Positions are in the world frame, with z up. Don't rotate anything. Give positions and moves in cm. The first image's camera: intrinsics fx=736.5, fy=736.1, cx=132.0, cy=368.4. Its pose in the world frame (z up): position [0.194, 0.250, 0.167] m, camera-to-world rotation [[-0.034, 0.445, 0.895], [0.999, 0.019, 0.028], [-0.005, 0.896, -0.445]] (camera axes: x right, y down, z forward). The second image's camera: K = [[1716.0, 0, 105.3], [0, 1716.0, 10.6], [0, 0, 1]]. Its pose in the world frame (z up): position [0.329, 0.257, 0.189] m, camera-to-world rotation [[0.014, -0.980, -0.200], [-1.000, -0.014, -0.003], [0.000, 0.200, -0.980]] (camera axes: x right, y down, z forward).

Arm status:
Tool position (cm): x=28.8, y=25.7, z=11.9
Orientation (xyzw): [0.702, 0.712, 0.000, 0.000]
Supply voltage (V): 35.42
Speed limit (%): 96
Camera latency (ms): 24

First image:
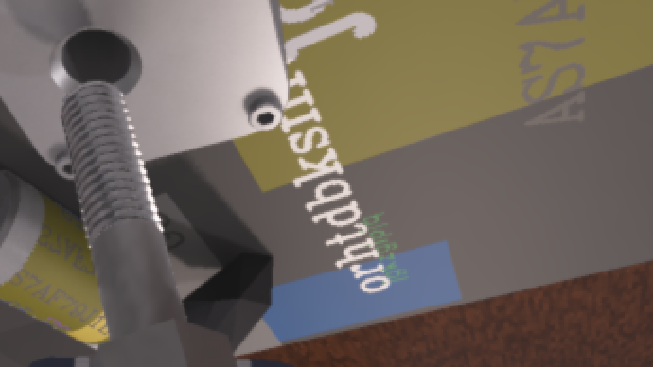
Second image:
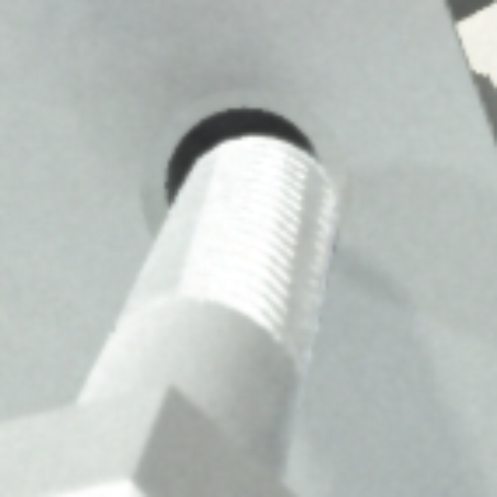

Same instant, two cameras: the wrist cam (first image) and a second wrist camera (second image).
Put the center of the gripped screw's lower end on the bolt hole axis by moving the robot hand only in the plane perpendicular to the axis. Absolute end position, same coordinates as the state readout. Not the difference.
x=28.7, y=25.7, z=11.9
